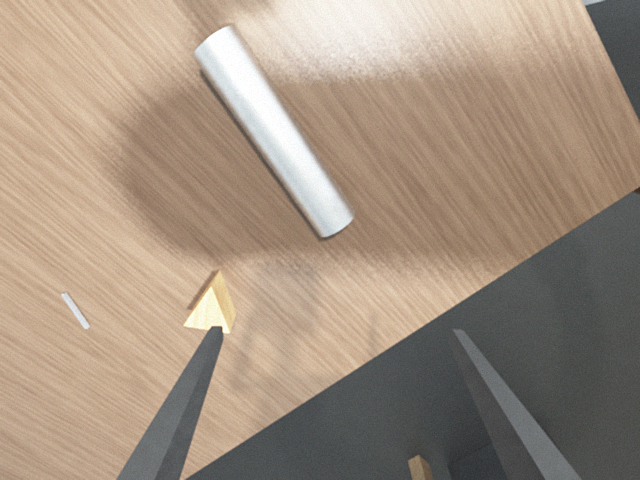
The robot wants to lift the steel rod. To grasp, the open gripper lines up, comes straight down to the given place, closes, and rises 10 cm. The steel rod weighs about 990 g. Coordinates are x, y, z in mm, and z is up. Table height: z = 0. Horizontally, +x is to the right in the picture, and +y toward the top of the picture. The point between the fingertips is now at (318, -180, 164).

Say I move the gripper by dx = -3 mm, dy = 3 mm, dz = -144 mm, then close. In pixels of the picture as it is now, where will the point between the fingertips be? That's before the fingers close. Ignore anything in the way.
(323, 205)

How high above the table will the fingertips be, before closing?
20 mm

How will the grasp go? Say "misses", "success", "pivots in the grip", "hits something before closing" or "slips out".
slips out
